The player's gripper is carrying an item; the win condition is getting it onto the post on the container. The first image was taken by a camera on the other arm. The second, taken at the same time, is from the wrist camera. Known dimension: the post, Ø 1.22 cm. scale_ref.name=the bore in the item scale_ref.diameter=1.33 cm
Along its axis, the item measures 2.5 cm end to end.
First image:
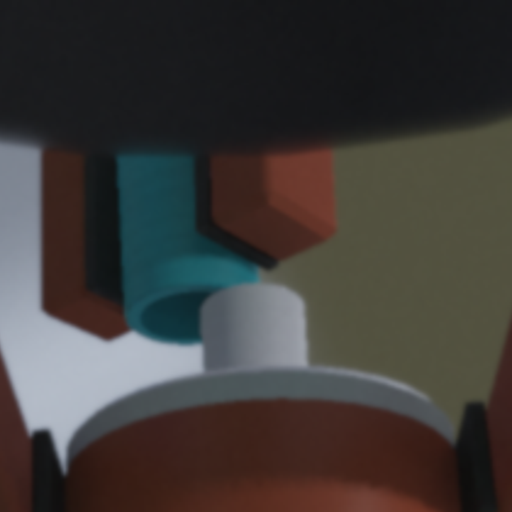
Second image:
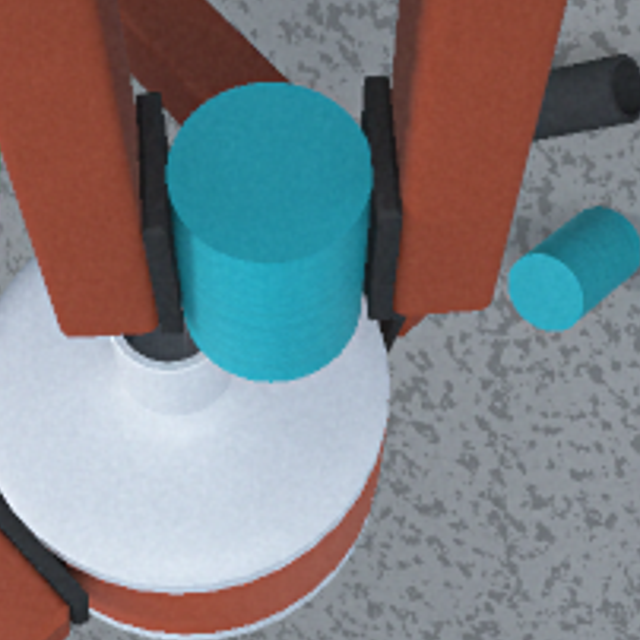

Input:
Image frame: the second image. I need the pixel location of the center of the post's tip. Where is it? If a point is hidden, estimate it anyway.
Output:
(169, 314)
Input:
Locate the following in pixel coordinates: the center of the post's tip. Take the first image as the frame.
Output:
(251, 308)
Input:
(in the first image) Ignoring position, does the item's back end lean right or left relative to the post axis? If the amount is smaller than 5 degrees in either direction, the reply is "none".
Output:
none
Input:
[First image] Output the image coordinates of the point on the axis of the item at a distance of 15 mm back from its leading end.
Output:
(186, 207)
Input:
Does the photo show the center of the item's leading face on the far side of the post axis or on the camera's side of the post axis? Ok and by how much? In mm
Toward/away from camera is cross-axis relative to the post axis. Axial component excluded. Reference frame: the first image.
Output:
6.9 mm to the far side
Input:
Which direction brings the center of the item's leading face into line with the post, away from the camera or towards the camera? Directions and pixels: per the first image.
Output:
towards
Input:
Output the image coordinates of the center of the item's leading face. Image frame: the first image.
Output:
(193, 317)
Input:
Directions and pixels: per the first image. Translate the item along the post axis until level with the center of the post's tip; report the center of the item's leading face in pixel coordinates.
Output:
(194, 337)
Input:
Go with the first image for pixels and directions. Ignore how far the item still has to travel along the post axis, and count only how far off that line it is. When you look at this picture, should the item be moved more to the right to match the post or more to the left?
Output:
right
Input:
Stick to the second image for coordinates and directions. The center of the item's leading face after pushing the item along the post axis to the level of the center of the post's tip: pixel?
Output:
(272, 313)
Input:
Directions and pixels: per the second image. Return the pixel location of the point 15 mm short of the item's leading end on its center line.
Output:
(270, 228)
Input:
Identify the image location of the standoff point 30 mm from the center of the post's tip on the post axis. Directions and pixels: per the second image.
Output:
(146, 169)
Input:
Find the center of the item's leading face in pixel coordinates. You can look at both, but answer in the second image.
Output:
(272, 301)
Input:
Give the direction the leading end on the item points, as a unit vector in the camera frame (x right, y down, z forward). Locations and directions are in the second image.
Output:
[0.05, 0.39, 0.92]
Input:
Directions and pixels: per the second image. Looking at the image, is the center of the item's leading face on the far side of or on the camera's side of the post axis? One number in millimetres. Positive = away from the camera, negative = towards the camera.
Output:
-0.8
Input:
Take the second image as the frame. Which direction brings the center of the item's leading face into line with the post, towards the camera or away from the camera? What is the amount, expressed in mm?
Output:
0.8 mm away
